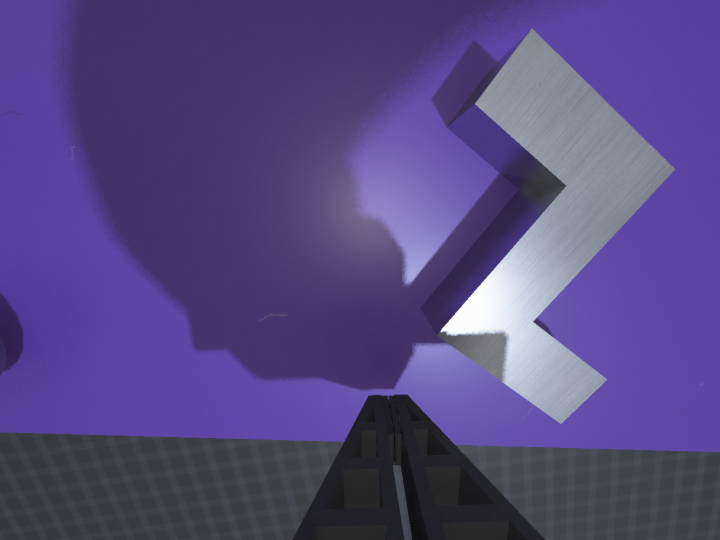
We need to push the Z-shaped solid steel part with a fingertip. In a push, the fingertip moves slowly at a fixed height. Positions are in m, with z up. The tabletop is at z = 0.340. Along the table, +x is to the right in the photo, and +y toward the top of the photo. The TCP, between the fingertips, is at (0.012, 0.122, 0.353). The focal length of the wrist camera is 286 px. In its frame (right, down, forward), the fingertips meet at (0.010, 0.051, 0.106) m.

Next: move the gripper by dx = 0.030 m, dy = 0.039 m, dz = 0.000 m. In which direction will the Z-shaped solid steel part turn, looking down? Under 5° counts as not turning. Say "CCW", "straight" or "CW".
straight
